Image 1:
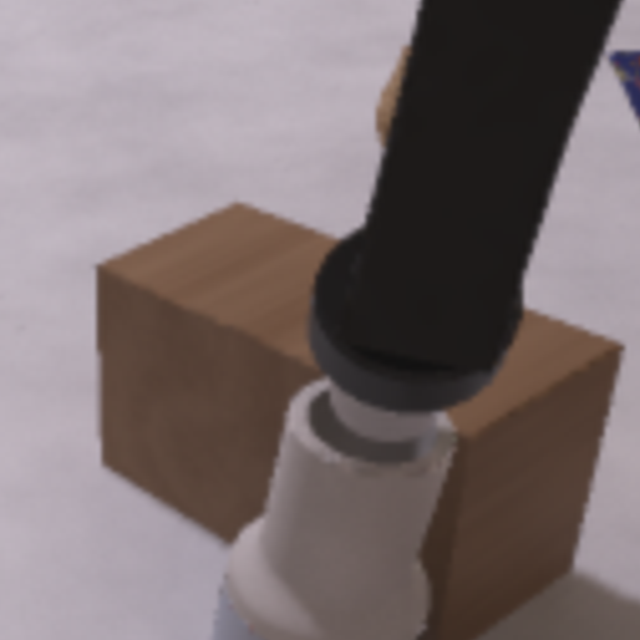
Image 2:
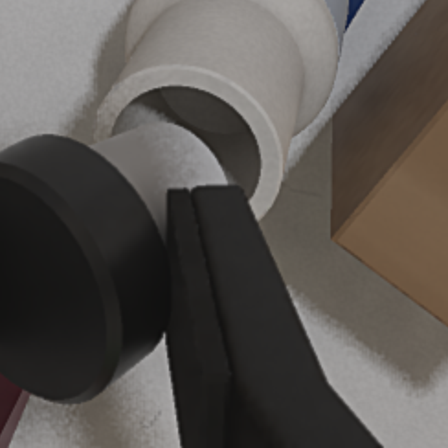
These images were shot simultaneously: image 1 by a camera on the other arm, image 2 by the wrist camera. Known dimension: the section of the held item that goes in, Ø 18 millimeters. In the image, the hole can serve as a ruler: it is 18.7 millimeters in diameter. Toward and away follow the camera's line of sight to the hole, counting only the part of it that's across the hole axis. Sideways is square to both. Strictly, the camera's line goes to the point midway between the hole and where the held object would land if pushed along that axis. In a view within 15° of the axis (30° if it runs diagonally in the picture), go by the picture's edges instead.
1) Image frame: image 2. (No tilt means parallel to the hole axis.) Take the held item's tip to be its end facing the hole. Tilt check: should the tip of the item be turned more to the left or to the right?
left
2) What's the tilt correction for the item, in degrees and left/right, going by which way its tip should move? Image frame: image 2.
23° left
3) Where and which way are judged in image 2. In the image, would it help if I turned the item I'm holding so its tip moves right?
No
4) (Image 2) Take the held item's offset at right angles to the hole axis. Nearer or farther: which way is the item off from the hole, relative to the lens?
Farther
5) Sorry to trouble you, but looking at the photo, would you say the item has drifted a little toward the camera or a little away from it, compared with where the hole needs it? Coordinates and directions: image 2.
away
